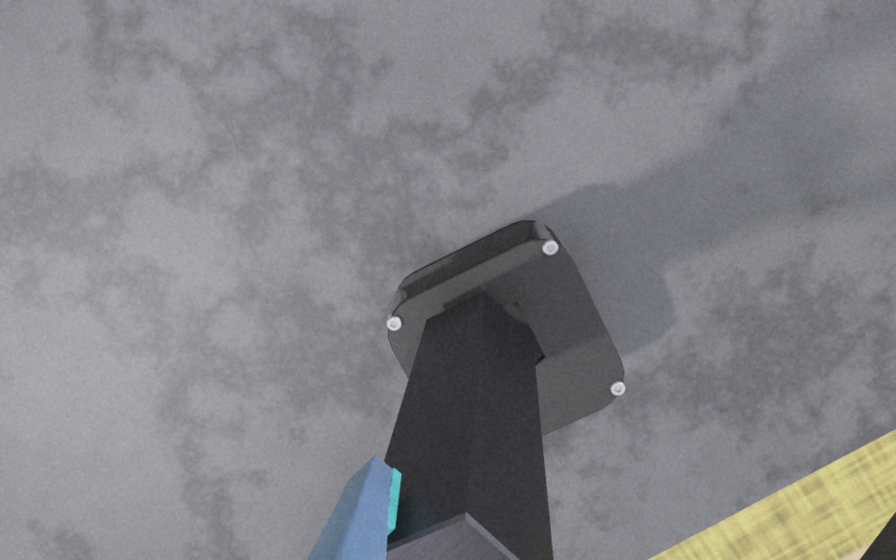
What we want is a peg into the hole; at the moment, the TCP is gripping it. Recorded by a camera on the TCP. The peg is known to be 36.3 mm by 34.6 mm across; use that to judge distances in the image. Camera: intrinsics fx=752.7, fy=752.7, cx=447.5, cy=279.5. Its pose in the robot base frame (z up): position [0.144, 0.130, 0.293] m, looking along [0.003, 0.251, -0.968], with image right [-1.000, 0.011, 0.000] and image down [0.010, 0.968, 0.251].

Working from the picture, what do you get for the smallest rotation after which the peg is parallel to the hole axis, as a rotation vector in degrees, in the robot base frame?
[2, -4, 0]

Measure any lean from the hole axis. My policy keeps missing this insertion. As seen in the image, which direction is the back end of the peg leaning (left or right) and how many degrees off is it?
Left, 4 degrees

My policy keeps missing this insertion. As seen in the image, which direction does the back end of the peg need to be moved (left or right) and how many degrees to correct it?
Right, 4 degrees

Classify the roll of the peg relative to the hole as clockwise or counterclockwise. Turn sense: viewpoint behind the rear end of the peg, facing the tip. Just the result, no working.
Counterclockwise

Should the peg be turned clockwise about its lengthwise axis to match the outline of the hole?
Yes

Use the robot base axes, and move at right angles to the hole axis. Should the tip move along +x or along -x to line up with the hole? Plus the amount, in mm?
-x, 6 mm

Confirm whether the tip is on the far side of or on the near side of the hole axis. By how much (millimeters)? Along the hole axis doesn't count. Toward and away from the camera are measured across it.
Near side, 6 mm

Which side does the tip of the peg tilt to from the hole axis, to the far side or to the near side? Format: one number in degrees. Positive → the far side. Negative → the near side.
-1

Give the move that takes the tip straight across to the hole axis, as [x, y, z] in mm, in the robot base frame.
[-5.5, 5.4, 0.0]

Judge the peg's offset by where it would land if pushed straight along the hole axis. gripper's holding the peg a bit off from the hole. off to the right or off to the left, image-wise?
to the left

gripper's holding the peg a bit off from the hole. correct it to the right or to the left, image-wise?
to the right

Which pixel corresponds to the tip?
(477, 342)

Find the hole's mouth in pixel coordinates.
(491, 348)

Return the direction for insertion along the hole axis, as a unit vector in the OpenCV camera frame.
[0.00, -0.25, 0.97]

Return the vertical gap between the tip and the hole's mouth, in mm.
9 mm

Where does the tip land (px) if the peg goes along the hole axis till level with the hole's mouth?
(476, 334)
